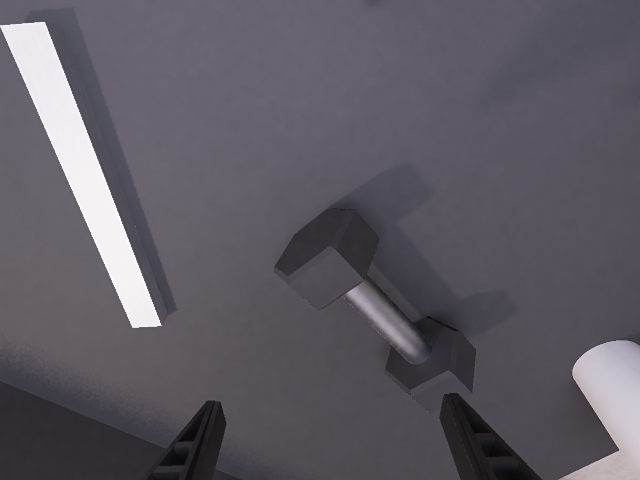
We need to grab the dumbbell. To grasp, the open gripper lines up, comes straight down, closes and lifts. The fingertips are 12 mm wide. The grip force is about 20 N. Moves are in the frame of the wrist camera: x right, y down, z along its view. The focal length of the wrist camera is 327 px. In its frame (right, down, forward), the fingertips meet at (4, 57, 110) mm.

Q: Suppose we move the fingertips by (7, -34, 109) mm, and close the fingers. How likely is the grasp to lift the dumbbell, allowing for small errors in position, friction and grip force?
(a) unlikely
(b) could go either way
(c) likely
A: a
